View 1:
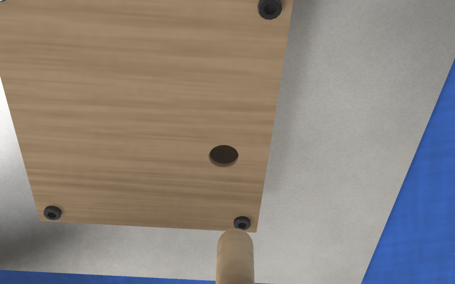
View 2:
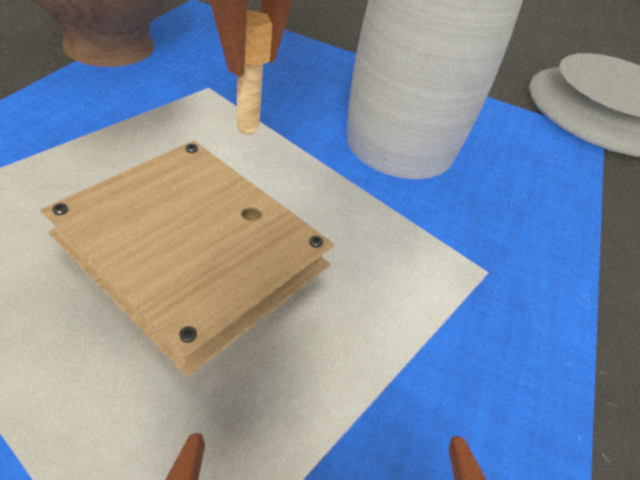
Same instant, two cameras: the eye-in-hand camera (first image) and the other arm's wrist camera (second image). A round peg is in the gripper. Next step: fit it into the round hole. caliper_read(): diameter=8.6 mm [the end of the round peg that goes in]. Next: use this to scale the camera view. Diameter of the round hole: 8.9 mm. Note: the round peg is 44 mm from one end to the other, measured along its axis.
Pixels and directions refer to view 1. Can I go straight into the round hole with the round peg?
No. Move the round peg 3 mm left and 7 mm away from the camera. Then push it straight in.
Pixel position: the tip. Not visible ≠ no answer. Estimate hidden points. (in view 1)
(235, 232)
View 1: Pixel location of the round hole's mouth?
(224, 156)
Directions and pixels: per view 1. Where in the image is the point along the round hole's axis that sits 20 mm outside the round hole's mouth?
(222, 205)
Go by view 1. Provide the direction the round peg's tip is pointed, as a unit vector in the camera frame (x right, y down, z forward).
[0.02, -0.65, 0.76]
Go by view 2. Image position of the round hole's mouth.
(251, 213)
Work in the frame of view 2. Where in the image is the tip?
(247, 133)
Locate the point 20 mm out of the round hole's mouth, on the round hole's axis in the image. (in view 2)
(253, 176)
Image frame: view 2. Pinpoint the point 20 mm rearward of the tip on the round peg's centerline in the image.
(249, 85)
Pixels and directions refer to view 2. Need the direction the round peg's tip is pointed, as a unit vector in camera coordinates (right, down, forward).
[-0.13, 0.69, 0.71]
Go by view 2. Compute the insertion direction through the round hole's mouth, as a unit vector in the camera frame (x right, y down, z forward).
[-0.13, 0.69, 0.71]
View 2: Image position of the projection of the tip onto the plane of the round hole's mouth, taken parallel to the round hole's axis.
(245, 201)
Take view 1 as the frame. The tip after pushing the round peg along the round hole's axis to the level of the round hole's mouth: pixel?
(235, 138)
